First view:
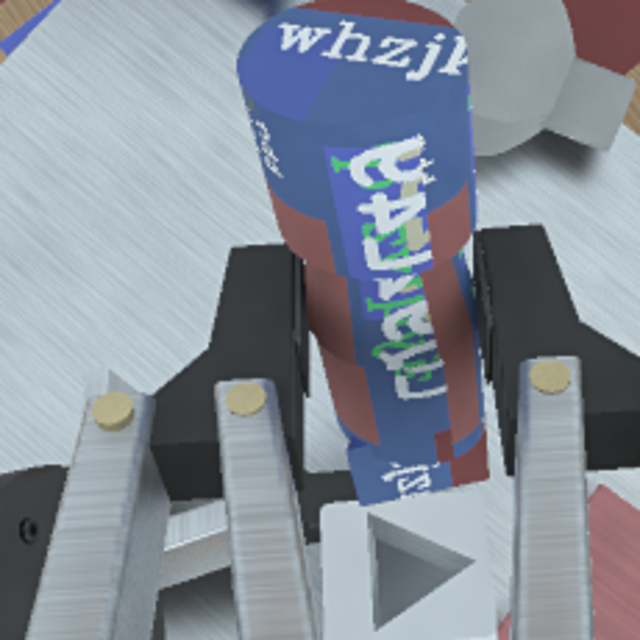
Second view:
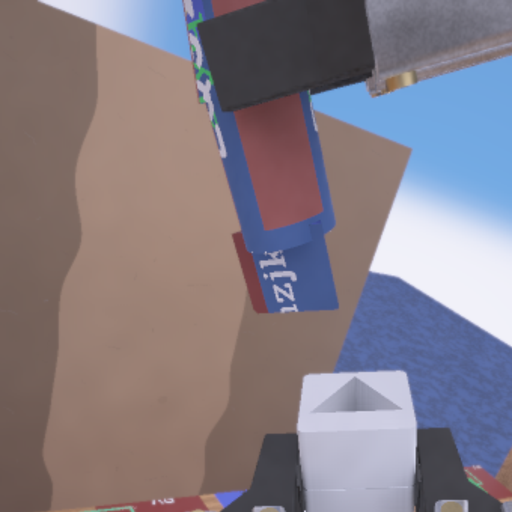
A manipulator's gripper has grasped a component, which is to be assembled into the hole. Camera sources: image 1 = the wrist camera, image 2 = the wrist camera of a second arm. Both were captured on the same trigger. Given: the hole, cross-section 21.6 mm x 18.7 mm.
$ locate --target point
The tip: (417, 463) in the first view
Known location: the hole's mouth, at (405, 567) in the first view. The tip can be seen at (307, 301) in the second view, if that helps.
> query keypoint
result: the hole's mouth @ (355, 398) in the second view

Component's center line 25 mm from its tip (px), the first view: (403, 373)
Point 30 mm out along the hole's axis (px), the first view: (391, 507)
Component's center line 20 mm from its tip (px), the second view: (285, 207)
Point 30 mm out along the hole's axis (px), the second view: (351, 271)
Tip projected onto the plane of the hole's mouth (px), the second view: (314, 392)
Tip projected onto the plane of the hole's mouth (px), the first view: (426, 510)
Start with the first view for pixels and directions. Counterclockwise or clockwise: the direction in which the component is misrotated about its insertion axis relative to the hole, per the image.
clockwise
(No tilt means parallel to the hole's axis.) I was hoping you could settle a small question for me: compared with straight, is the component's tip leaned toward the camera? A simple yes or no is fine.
Yes
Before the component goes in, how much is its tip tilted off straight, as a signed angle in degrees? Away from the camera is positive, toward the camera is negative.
-9°
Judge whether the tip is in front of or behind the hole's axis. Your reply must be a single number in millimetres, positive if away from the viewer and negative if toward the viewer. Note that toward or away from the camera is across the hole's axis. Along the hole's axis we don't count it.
9.4
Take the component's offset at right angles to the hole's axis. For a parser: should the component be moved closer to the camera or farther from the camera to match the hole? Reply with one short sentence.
It should be moved closer to the camera.
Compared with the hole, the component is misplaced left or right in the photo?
Right
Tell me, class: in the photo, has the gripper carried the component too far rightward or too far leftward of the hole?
It has carried it too far rightward.
